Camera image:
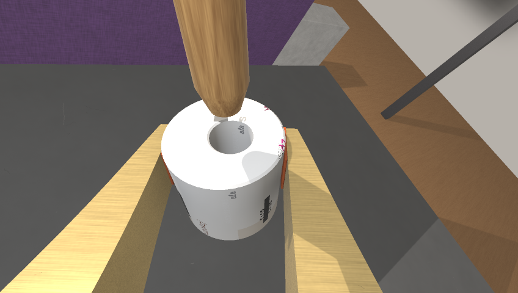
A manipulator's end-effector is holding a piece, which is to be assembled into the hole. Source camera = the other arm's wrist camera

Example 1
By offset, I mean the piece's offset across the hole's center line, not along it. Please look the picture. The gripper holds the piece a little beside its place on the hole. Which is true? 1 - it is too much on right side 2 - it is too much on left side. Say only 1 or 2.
2

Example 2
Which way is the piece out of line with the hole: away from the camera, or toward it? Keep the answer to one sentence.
It is out of line toward the camera.

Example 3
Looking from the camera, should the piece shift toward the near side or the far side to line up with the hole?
Far side
